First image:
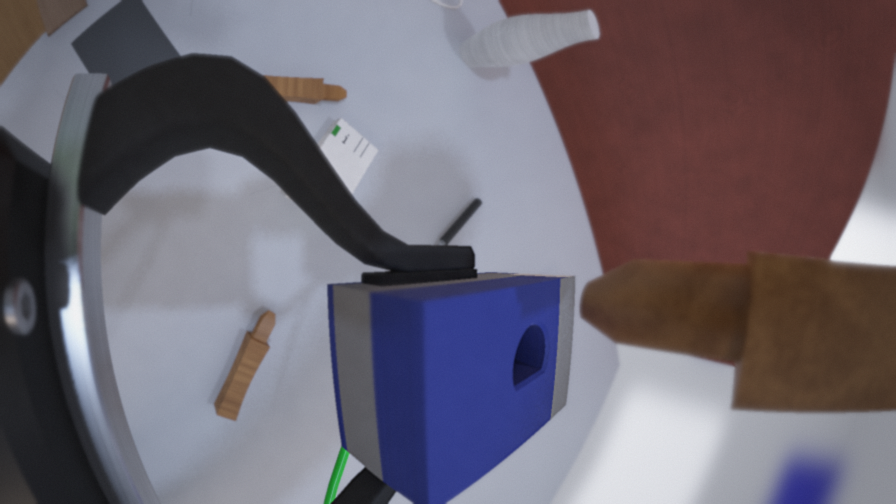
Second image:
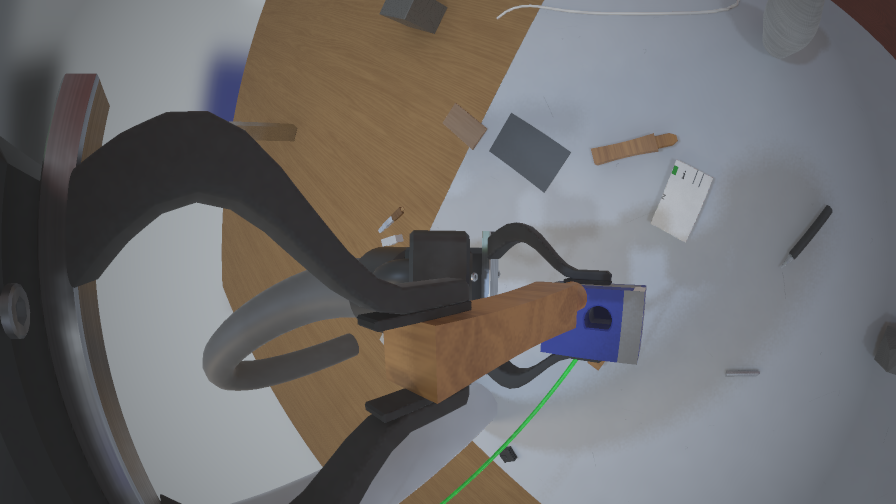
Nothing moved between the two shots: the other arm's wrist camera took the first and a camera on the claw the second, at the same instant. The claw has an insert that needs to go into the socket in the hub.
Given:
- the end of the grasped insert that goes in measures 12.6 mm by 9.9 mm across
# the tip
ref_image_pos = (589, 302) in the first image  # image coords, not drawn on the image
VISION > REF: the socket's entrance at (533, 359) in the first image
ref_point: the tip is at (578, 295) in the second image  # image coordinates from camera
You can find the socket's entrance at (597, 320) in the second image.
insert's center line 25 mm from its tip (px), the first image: (768, 321)
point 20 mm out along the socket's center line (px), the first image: (640, 377)
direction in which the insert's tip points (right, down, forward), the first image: [-0.64, -0.03, 0.77]
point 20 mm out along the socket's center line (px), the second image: (588, 331)
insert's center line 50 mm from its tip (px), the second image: (513, 320)
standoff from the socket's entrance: 12 mm
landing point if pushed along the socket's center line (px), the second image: (584, 291)
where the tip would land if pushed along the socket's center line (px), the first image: (515, 296)
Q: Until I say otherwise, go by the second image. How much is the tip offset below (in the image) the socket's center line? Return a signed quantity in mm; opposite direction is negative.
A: -13
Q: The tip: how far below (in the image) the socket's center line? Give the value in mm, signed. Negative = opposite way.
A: -13
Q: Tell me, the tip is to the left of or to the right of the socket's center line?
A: left
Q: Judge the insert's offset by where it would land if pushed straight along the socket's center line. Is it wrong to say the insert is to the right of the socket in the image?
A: Yes
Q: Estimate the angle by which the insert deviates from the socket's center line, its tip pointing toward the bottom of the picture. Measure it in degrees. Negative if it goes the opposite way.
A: -1
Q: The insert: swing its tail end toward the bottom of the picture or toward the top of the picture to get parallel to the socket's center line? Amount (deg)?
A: up, 1 degree
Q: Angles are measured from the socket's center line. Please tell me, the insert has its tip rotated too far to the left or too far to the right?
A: Too far to the right.
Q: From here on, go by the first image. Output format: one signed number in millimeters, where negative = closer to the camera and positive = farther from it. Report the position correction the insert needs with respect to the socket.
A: 10
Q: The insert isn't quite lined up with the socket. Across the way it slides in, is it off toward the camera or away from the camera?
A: toward
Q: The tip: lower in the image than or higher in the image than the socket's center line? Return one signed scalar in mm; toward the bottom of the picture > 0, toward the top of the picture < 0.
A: -10
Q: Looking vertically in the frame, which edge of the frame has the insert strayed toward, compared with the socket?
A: The top edge
